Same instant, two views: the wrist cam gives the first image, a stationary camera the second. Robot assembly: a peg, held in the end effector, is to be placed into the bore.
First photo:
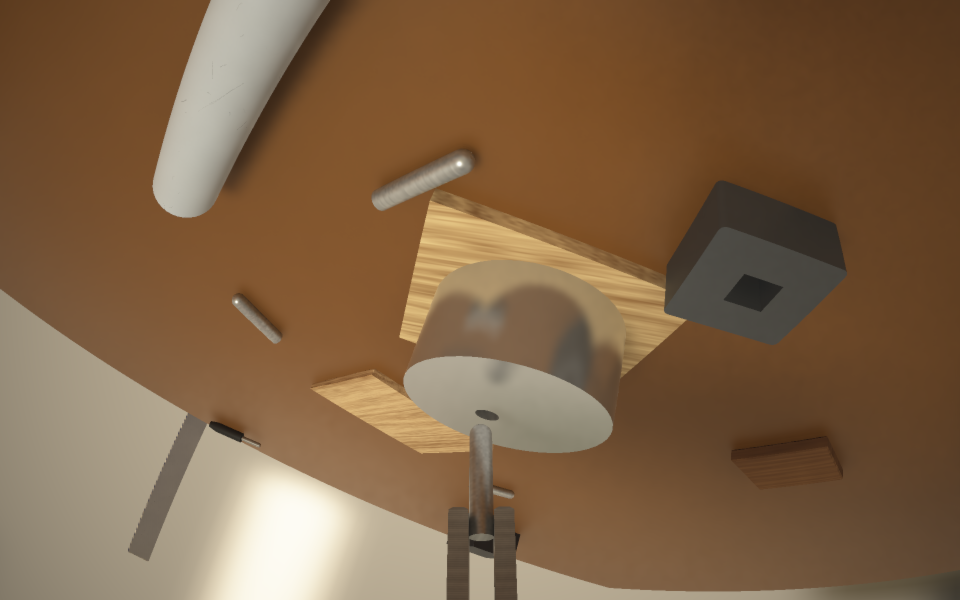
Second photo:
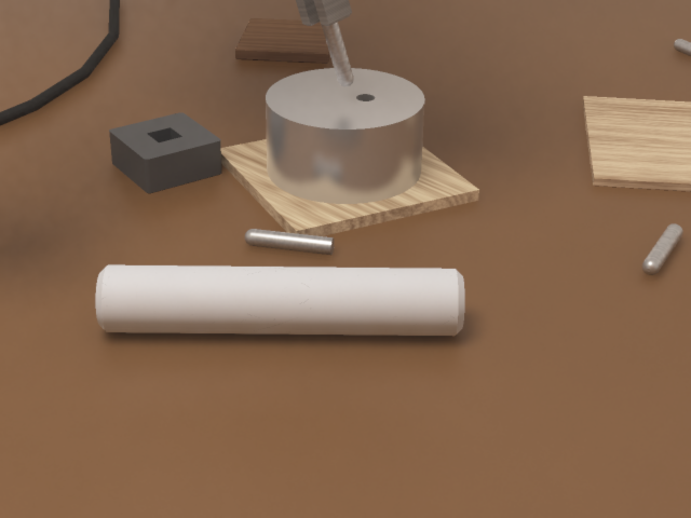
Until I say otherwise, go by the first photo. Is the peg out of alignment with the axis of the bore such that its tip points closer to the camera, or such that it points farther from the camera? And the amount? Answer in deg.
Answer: 11° farther
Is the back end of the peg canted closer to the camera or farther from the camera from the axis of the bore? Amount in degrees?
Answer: 11° closer
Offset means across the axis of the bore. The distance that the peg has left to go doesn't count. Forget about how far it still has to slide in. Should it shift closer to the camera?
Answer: No
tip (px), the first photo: [480, 425]
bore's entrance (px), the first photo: [487, 415]
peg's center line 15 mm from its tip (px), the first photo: [481, 480]
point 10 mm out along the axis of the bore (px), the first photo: [477, 449]
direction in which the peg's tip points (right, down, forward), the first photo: [0.00, -0.73, 0.69]
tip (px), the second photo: [347, 86]
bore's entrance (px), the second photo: [365, 97]
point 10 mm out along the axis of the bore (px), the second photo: [366, 70]
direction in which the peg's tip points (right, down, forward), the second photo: [0.27, 0.88, 0.40]
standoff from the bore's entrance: 6 mm
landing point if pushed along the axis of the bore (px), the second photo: [347, 103]
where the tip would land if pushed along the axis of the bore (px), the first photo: [487, 403]
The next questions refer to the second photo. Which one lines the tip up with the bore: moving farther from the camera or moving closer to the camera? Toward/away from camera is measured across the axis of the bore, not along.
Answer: farther
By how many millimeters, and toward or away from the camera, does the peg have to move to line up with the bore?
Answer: 5 mm away from the camera.
